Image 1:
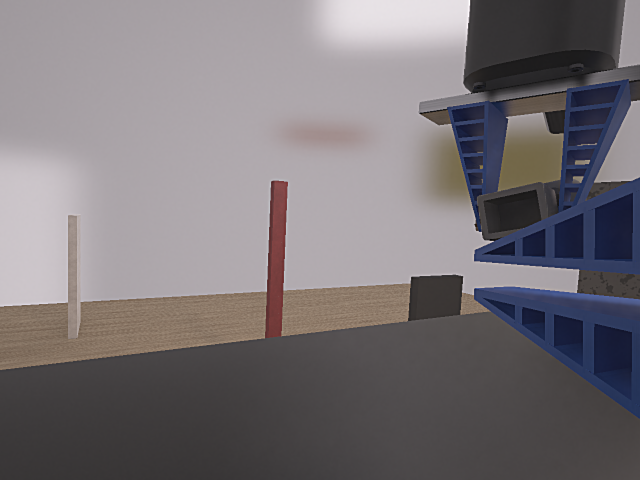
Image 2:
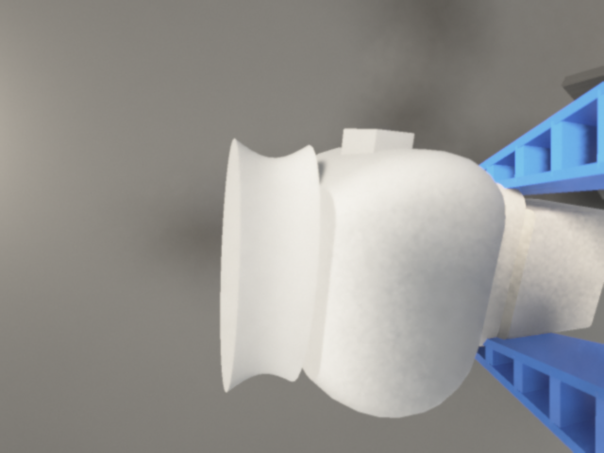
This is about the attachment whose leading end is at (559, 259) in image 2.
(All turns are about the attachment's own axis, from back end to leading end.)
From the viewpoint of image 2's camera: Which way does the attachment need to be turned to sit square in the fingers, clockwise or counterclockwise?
Counterclockwise
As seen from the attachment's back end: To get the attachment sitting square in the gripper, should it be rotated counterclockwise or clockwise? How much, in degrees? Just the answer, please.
13° counterclockwise
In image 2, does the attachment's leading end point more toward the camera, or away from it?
Away
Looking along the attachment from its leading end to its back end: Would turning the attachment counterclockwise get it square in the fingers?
No
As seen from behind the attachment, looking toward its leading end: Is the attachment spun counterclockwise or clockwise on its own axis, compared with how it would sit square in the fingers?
Clockwise
